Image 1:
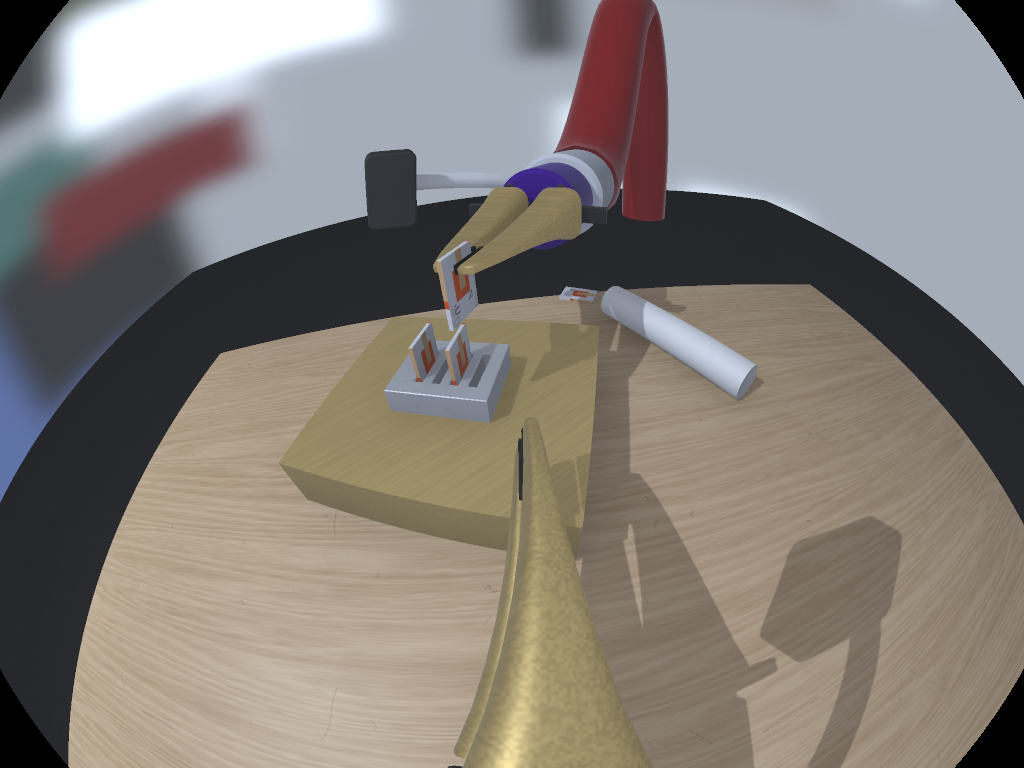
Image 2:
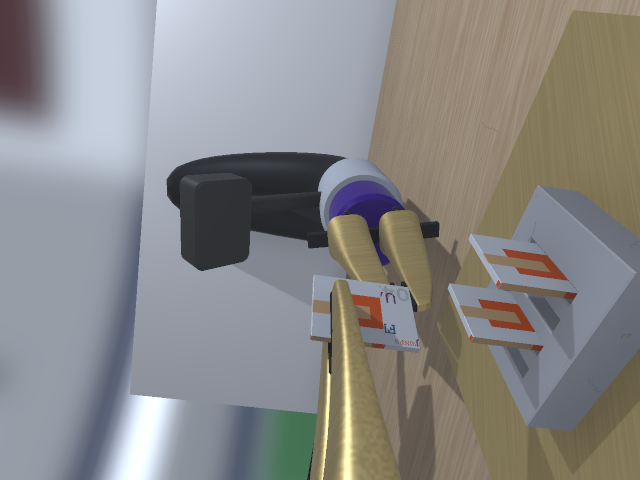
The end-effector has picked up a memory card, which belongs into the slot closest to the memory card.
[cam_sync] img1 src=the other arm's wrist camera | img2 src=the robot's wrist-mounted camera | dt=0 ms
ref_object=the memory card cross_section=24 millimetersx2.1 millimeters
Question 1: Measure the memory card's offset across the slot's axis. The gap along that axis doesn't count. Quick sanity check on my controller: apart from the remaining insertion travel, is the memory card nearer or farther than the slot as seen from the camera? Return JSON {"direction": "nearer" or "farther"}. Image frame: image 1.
{"direction": "nearer"}

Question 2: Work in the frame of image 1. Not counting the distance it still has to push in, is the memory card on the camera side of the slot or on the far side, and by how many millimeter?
On the camera side, 1.2 mm.

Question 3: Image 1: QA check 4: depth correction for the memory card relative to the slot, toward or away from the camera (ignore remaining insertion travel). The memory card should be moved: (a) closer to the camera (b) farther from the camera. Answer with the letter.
b

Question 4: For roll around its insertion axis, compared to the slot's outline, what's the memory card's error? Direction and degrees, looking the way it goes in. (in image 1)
Clockwise 9°

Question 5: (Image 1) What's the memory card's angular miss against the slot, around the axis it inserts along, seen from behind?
9 degrees clockwise

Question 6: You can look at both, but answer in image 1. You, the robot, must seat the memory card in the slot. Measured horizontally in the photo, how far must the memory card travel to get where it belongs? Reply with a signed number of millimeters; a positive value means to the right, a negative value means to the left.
+3.1 mm

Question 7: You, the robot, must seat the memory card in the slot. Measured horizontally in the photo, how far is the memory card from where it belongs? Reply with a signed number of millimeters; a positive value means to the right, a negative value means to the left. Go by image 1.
-3.1 mm

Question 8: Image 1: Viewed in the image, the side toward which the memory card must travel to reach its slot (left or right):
Right
